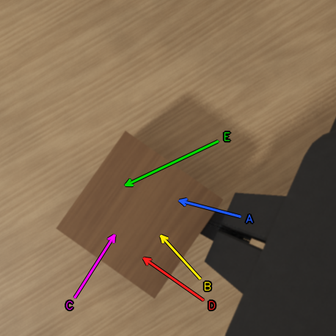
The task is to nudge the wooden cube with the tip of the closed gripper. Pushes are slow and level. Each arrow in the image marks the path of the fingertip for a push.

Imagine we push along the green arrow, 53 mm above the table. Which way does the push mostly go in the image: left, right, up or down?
left

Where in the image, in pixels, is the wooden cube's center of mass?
(135, 209)

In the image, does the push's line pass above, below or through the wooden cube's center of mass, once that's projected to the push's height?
Above it

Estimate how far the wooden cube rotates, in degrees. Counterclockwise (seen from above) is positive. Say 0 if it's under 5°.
21
